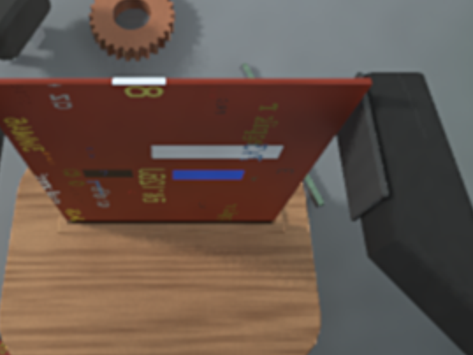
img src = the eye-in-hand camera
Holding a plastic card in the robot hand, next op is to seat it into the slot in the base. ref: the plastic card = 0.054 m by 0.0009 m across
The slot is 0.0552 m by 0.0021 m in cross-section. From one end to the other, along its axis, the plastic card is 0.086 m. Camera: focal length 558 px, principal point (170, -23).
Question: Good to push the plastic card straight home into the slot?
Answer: Yes. It's lined up and straight, so slide it straight in.
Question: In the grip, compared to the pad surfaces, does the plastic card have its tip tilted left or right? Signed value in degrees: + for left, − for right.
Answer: 0
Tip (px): (170, 219)
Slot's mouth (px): (171, 219)
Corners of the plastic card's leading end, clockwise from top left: (72, 217), (268, 217), (269, 221), (71, 221)
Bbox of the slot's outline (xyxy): [67, 215, 275, 224]
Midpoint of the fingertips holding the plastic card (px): (170, 93)
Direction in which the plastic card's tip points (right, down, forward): [0.00, 0.57, 0.82]
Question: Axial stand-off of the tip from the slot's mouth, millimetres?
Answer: Can't tell exactly from nearly end-on: about 0 to 10 mm. A look from the side would help.
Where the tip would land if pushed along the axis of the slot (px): (170, 221)
